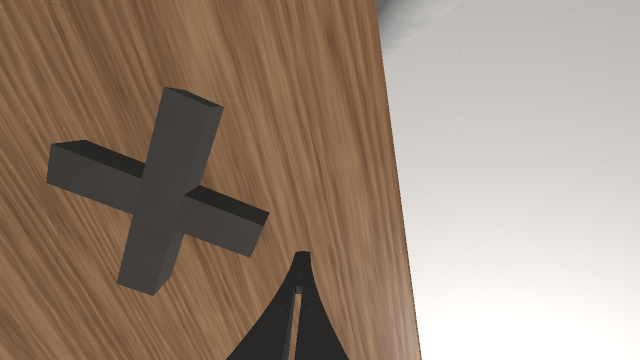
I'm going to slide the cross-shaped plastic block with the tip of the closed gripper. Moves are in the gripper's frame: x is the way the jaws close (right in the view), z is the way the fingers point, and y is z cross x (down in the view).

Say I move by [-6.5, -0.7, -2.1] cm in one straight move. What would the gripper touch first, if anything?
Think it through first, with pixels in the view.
Path of the gripper's tip: [303, 254] to [188, 264]
Height above the table: 1.4 cm to 3.5 cm
Nothing is in the way.
Answer: Nothing
